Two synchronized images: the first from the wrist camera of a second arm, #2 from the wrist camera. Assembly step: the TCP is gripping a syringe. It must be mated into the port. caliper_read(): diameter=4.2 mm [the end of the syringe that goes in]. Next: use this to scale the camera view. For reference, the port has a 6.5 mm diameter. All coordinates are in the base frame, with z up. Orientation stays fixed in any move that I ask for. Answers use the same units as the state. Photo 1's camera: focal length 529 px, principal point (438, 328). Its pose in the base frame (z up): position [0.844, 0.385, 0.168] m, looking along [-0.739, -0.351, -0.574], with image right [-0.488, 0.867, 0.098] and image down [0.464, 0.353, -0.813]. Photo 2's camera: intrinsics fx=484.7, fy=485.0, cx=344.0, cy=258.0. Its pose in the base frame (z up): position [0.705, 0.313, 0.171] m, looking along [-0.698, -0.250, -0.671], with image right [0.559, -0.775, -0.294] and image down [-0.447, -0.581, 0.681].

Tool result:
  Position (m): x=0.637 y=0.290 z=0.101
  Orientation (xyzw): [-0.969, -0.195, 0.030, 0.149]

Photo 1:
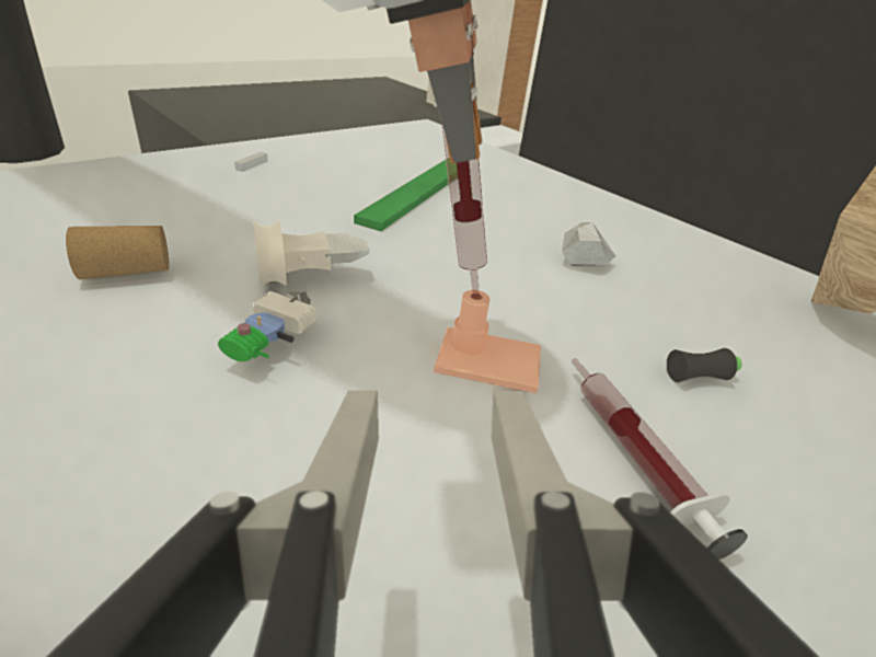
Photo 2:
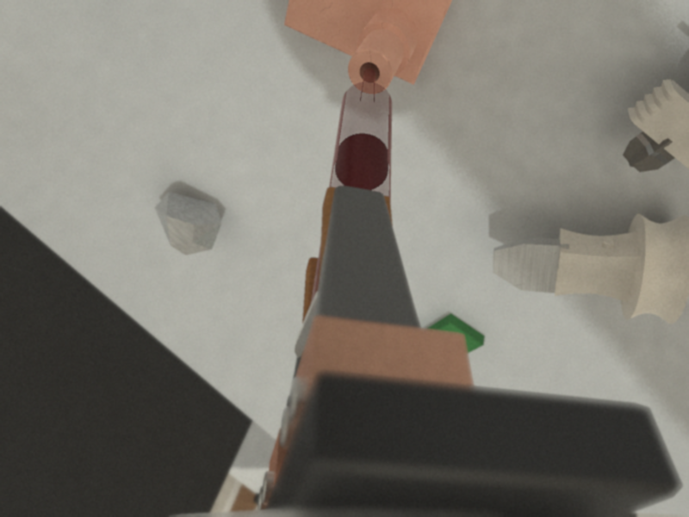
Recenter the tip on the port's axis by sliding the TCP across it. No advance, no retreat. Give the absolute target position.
x=0.637 y=0.290 z=0.101
